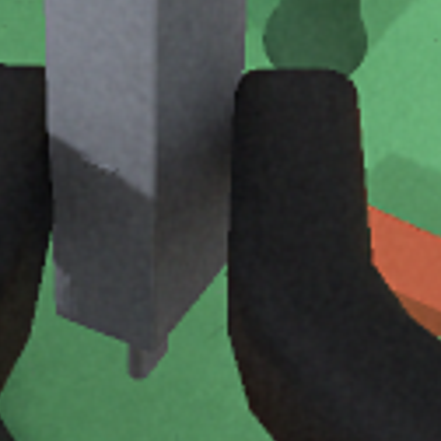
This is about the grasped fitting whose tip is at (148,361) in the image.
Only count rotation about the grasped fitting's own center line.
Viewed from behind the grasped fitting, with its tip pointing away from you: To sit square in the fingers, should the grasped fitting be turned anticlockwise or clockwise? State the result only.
Anticlockwise

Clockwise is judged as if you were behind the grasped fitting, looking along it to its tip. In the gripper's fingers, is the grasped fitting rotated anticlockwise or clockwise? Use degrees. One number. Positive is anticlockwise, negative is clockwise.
-25

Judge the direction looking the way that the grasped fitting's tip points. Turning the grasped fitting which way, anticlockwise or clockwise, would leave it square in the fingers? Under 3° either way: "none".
Anticlockwise

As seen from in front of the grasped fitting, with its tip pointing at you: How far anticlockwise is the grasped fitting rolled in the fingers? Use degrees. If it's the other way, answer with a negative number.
25
